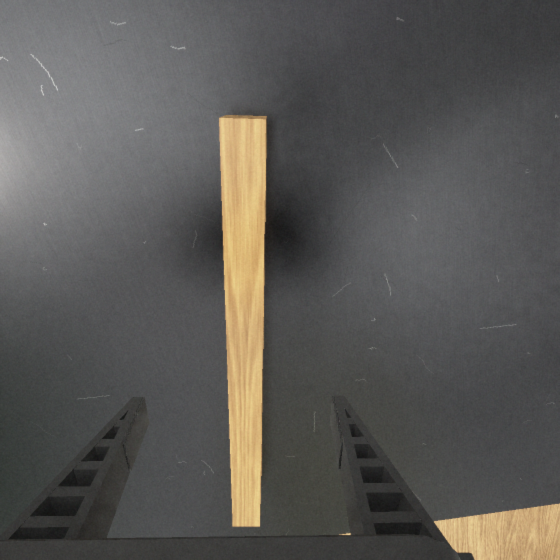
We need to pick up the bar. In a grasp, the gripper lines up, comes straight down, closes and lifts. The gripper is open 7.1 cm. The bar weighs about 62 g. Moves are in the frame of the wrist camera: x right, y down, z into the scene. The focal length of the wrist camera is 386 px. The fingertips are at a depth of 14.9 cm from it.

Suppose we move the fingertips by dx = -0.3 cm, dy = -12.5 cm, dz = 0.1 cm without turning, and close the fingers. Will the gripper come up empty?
Yes.
